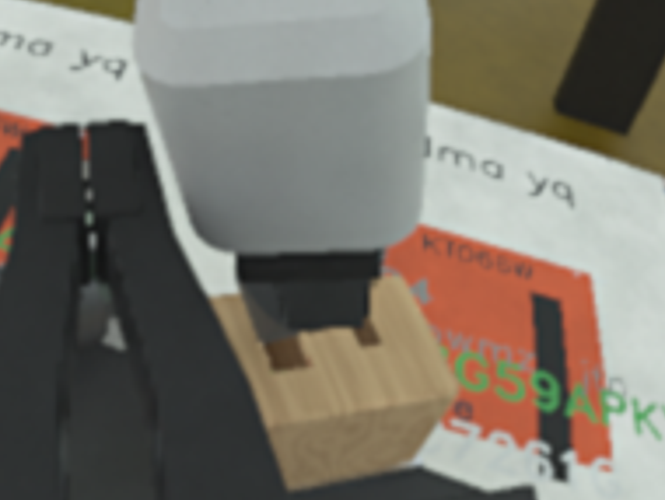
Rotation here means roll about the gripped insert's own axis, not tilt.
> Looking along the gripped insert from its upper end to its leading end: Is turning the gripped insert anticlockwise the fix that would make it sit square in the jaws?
no
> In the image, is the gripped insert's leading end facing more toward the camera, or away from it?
away
